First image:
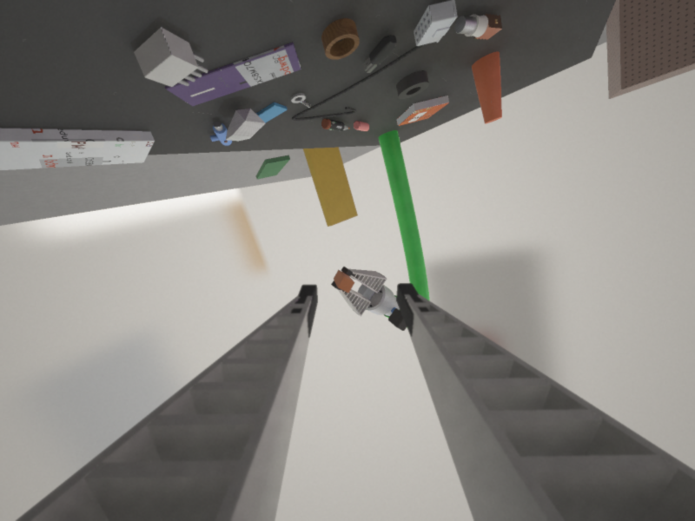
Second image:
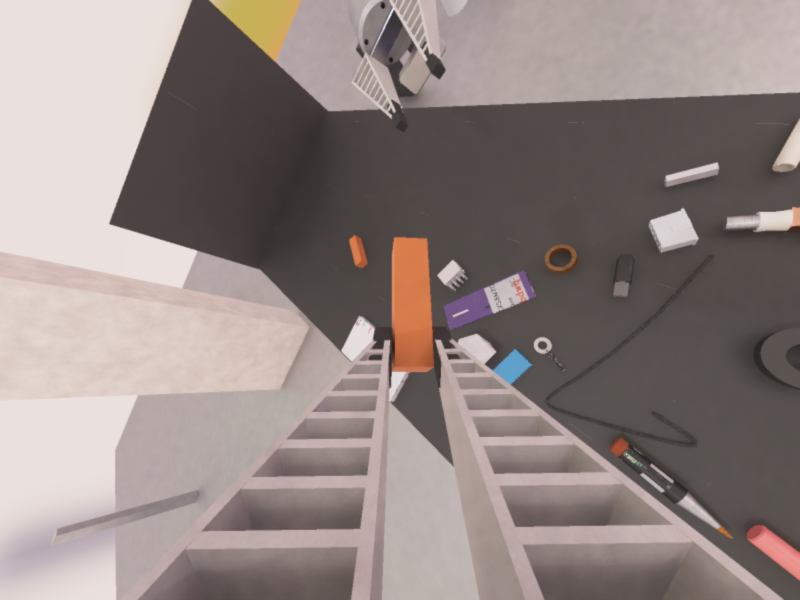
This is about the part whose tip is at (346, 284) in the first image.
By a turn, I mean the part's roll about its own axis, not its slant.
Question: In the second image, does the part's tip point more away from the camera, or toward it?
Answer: Away
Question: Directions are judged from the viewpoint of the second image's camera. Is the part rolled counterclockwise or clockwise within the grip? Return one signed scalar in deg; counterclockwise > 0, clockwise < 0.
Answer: -5
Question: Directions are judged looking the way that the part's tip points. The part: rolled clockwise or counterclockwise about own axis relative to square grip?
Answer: Clockwise
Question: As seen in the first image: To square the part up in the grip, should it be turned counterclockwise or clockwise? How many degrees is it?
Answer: 5° clockwise
